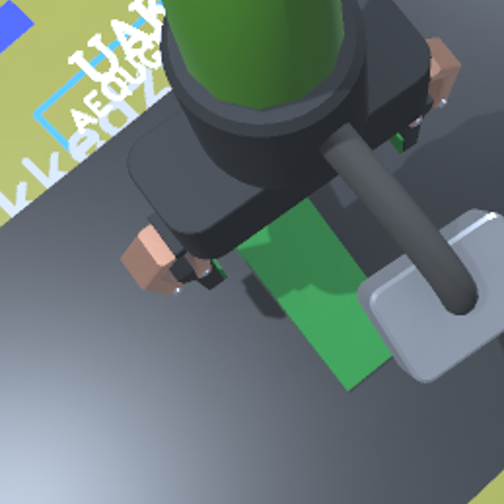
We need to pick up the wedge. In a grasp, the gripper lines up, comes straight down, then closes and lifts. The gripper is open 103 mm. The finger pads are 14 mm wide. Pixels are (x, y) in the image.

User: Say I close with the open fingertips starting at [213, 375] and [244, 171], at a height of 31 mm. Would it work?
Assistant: No.
